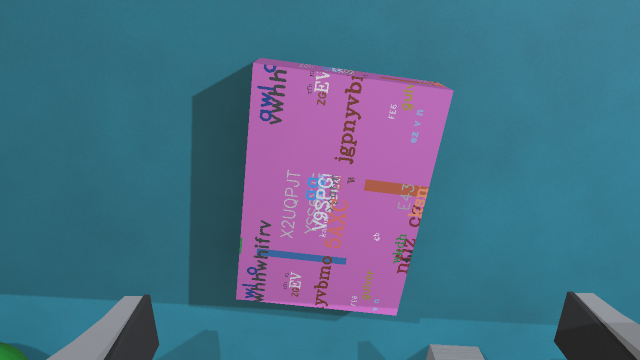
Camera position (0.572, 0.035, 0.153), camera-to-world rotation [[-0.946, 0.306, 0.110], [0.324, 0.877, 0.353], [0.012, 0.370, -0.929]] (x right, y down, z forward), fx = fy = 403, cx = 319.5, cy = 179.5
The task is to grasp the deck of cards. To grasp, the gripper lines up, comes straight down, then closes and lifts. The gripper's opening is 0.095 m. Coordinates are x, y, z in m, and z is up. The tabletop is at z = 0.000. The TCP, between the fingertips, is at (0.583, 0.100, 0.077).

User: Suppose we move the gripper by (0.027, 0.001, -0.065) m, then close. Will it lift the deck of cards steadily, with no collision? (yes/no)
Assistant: no

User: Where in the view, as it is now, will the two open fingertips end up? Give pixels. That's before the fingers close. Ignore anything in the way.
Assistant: (156, 224) and (398, 223)

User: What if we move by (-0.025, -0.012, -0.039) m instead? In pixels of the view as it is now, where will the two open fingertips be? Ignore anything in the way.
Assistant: (259, 179) and (567, 178)

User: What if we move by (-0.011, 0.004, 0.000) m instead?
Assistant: (204, 320) and (606, 317)

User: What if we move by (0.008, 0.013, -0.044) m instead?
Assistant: (199, 267) and (471, 265)
